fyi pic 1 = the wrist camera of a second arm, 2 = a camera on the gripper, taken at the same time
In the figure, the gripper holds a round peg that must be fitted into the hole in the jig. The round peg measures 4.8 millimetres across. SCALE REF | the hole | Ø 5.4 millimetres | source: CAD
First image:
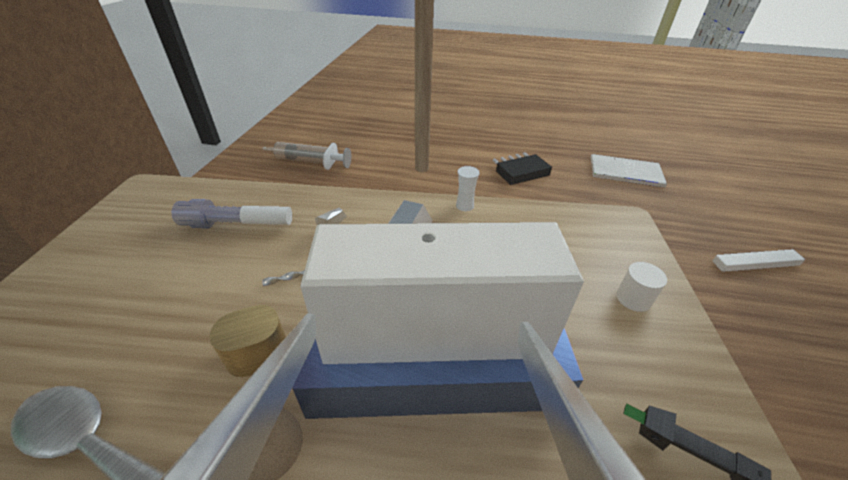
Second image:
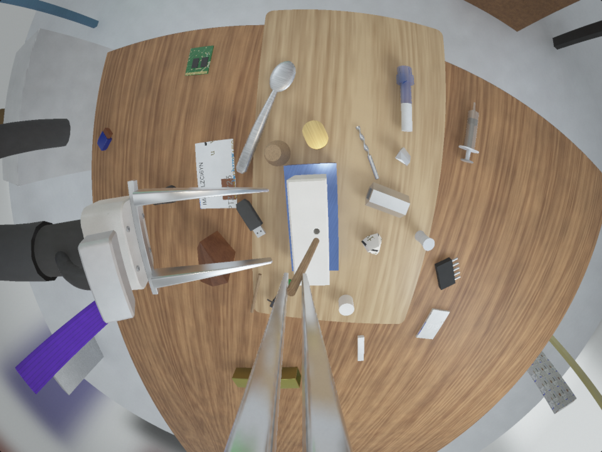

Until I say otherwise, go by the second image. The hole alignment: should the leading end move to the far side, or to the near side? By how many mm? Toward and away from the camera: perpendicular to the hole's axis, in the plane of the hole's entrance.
3 mm to the far side

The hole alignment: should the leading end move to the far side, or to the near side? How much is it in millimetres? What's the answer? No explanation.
3 mm to the far side

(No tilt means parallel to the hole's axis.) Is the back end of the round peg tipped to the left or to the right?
left

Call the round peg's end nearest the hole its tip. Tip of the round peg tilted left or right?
Right
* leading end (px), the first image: x=421, y=168
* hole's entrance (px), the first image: x=428, y=237
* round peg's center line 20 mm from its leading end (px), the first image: x=422, y=114
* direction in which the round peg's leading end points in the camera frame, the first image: [-0.02, 0.66, 0.75]
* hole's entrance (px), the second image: x=316, y=231
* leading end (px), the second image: x=316, y=240
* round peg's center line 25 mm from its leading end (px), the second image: x=309, y=254
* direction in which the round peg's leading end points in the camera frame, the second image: [0.23, -0.29, 0.93]
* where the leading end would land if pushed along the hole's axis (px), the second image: x=317, y=228
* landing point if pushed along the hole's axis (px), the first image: x=420, y=235

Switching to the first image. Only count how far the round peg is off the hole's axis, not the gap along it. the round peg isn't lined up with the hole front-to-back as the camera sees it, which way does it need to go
forward, toward the camera

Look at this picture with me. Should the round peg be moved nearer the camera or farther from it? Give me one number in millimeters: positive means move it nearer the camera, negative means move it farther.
+1 mm
